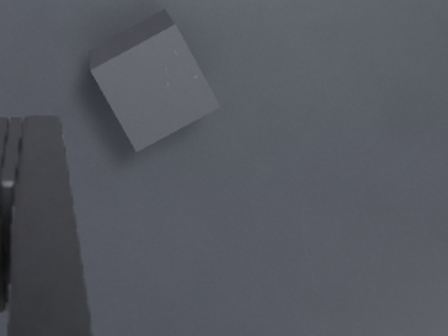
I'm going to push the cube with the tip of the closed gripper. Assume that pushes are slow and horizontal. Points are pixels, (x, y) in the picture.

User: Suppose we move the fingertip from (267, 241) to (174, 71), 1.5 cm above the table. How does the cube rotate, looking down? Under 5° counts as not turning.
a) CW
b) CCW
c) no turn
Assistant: b
